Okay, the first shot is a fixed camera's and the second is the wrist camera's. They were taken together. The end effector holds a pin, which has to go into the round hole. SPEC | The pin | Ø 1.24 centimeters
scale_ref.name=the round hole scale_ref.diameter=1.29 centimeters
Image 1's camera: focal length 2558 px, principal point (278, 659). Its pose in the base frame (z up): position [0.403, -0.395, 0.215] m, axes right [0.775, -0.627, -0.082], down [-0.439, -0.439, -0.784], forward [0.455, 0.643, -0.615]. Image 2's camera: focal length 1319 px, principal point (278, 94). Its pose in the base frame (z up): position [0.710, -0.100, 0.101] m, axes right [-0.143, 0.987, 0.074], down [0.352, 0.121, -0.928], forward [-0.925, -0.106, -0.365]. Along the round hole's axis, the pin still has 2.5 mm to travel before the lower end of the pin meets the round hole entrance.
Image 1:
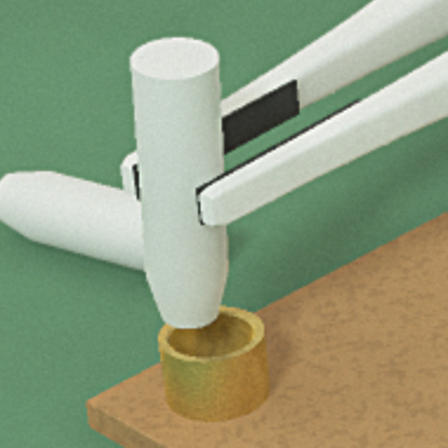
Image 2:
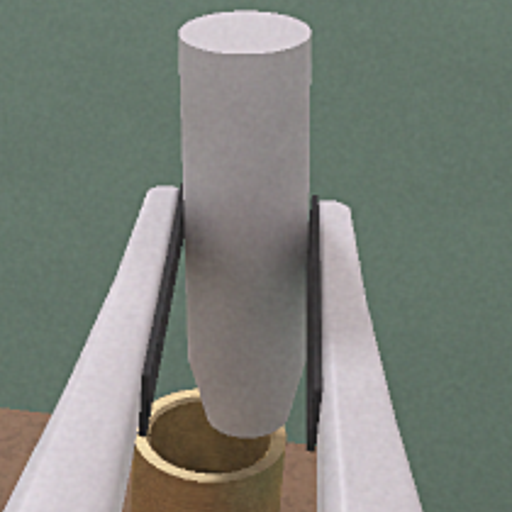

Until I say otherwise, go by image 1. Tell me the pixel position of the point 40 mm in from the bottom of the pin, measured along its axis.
(175, 75)
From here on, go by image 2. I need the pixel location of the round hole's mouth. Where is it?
(210, 432)
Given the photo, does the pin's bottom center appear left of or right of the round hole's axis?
right
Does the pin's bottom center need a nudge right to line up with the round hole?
no
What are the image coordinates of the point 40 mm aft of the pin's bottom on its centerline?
(245, 57)
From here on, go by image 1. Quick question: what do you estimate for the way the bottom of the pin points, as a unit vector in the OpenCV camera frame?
[0.03, 0.76, 0.65]
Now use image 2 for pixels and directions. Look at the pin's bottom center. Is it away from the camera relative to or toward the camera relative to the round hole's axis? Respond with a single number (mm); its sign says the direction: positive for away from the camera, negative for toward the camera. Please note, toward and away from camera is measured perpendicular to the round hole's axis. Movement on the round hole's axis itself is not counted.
0.4
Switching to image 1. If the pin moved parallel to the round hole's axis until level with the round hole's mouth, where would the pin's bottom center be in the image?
(191, 327)
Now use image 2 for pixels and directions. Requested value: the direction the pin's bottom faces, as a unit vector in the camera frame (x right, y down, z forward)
[0.00, 0.93, 0.37]
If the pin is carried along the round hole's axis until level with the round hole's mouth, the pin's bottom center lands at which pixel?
(246, 432)
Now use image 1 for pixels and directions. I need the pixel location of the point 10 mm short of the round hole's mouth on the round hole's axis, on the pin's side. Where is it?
(204, 276)
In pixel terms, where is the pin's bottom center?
(189, 312)
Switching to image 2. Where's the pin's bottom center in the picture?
(248, 412)
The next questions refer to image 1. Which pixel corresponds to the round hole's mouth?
(211, 333)
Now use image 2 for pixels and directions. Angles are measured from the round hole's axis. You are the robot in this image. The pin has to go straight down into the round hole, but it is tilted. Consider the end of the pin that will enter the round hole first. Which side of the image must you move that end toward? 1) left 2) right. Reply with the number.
1
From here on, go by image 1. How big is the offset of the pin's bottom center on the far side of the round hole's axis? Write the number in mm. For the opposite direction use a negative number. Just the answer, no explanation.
2.6
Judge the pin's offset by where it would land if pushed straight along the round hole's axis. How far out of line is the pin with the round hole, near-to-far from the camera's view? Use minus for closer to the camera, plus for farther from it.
+2.6 mm
